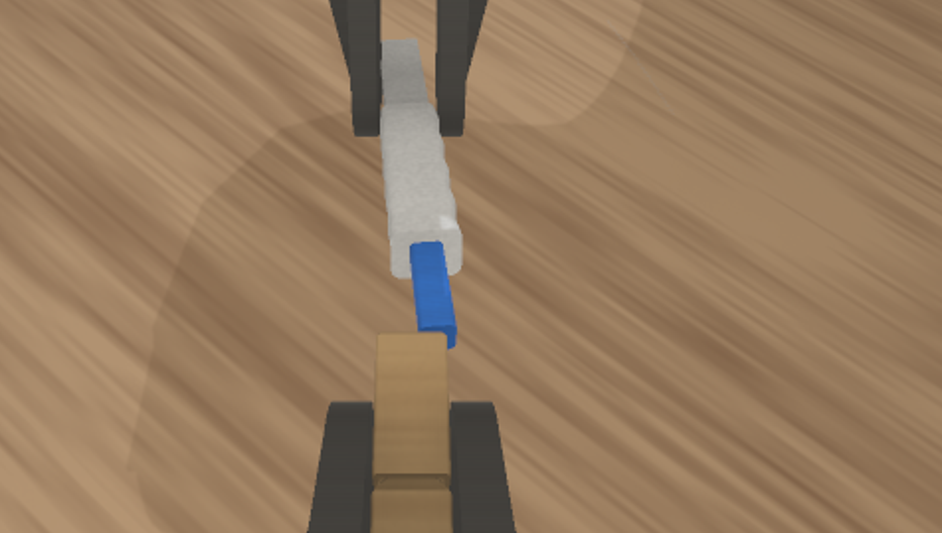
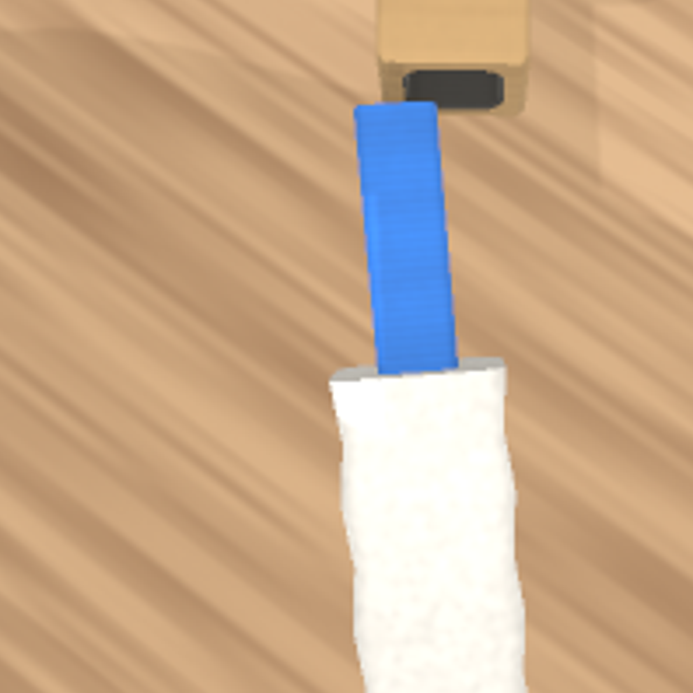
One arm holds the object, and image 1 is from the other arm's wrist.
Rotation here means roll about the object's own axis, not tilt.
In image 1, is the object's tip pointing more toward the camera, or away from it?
Toward
